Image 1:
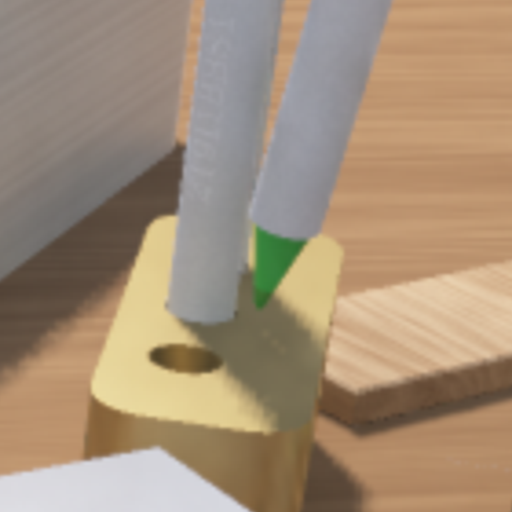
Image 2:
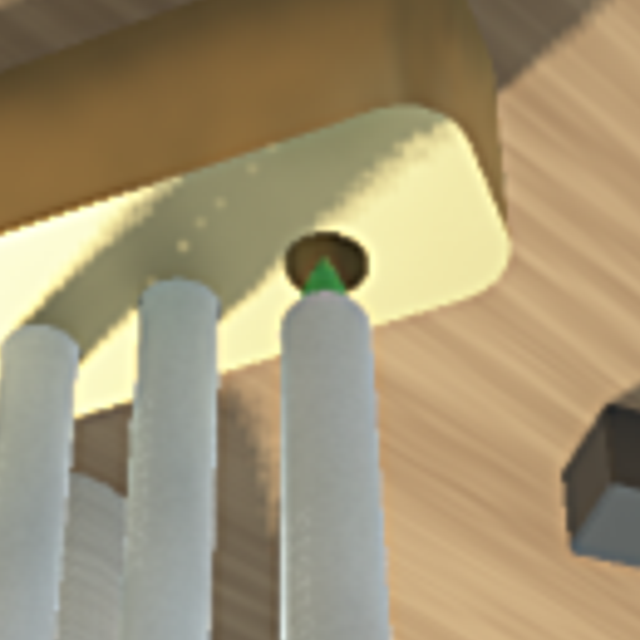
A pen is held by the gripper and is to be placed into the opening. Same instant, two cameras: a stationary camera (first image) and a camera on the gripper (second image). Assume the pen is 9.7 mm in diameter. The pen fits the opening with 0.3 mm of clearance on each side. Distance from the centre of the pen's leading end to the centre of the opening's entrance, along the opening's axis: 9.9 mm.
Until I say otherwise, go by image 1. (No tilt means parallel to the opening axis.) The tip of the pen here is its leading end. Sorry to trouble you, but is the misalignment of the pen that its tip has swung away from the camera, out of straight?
Yes

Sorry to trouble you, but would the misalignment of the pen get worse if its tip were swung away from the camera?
Yes
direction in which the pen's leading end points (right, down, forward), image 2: [-0.03, -0.73, 0.69]

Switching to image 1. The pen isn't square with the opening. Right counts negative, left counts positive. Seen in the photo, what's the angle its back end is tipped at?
-8°

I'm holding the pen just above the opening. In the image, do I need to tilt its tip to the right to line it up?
Yes
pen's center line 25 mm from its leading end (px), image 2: (327, 401)
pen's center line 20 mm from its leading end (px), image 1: (300, 171)
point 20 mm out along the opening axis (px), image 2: (328, 390)
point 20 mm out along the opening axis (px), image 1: (203, 218)
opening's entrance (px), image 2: (326, 265)
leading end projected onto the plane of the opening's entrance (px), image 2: (322, 200)
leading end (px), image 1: (258, 307)
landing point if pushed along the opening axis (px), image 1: (248, 377)

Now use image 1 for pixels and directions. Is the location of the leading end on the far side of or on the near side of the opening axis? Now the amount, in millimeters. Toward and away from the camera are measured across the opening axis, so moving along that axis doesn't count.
3.6 mm to the near side
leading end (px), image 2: (322, 262)
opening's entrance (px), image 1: (185, 358)
